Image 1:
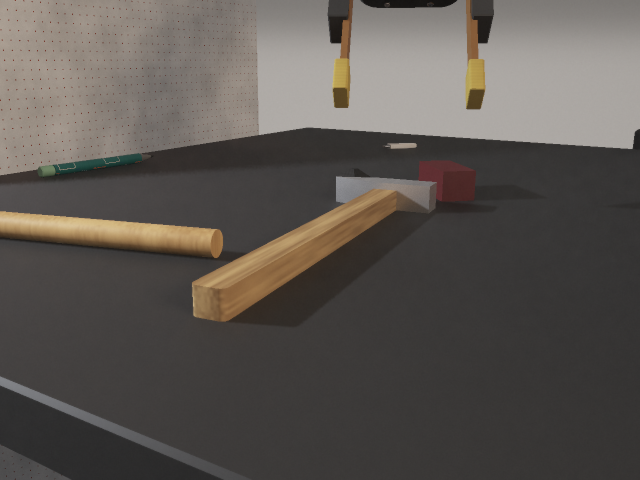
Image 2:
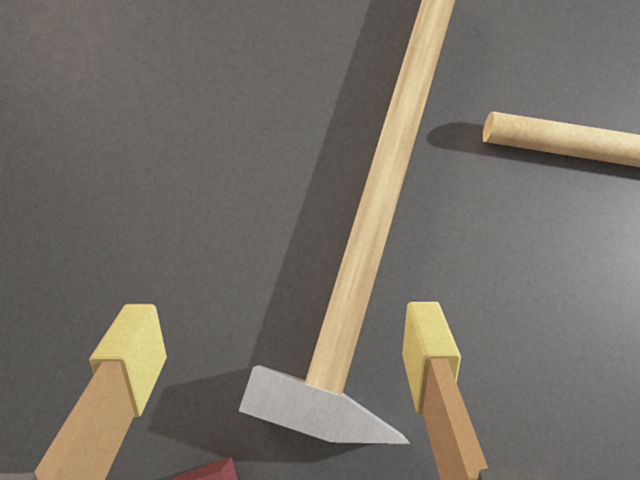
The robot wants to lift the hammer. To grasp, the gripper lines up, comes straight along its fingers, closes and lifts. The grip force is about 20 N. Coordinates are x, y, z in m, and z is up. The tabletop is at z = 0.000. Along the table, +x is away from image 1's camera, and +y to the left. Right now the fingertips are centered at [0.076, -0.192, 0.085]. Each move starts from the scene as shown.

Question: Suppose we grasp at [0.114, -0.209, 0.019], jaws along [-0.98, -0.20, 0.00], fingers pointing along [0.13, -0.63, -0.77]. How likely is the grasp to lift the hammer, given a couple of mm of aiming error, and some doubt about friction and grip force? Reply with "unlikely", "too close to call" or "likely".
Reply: too close to call

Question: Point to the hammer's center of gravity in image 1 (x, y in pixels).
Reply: [382, 199]

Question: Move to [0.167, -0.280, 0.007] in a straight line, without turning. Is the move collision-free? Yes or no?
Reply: No

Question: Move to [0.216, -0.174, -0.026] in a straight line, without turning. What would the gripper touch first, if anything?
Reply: The plastic block
